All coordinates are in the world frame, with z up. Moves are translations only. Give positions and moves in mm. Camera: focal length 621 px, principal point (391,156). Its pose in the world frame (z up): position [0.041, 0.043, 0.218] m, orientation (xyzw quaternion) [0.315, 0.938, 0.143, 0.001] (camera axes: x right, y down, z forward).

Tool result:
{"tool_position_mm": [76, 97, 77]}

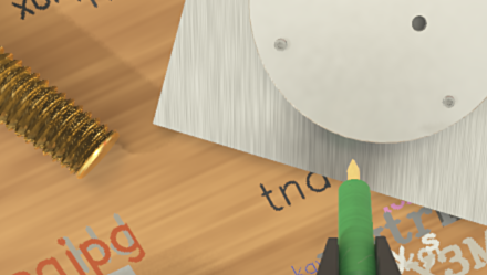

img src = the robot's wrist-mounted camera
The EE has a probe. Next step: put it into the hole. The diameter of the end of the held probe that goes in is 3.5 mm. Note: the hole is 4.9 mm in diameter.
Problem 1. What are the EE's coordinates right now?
[76, 97, 77]

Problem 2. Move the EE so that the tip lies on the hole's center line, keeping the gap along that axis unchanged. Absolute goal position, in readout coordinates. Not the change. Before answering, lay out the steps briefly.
Now at [76, 97, 77]
Move by [-40, -18, 0]
x: 76 - 40 = 36
y: 97 - 18 = 79
z: 77 + 0 = 77
Answer: [36, 79, 77]
